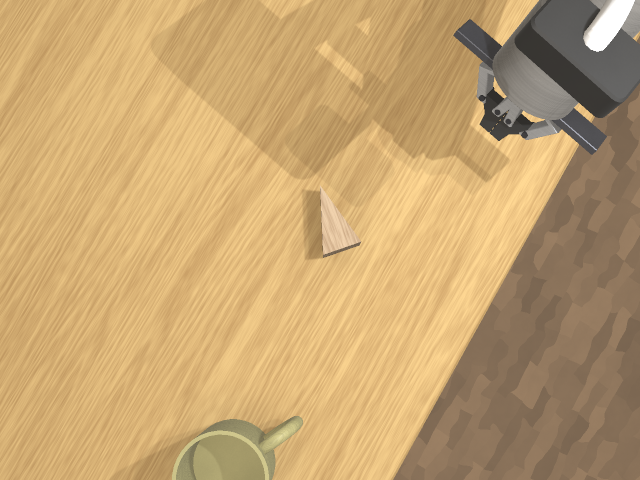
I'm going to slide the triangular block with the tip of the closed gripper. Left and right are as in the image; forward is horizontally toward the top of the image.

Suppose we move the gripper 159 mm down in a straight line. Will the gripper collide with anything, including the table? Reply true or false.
true
